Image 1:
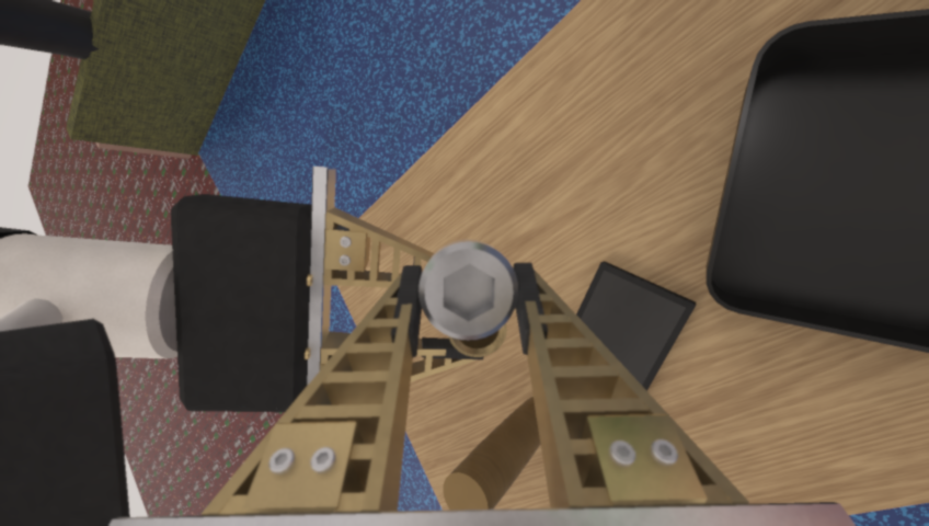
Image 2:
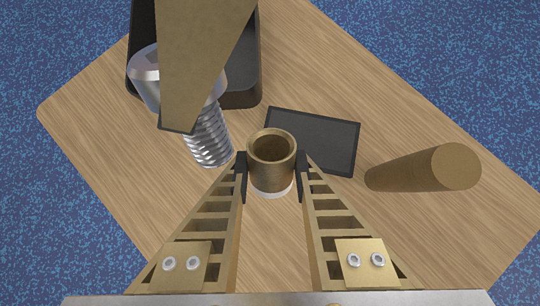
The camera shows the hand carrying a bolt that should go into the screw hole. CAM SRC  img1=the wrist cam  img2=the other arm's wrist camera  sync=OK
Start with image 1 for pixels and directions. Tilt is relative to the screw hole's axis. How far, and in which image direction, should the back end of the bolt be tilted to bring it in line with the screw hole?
2° to the left
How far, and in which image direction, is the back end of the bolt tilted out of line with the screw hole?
2° to the right
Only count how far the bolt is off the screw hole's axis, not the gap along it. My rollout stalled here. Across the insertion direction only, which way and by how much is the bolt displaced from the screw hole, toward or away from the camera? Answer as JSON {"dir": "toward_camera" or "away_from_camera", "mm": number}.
{"dir": "toward_camera", "mm": 29.0}
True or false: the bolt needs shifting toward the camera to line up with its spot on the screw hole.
False
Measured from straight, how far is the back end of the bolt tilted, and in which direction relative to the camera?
6°, toward the camera
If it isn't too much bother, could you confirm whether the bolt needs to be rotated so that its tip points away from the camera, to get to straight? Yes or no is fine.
No
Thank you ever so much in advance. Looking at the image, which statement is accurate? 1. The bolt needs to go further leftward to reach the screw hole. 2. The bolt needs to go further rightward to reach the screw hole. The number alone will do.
2
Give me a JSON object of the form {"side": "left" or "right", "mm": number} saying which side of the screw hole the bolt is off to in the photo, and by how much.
{"side": "left", "mm": 4.3}
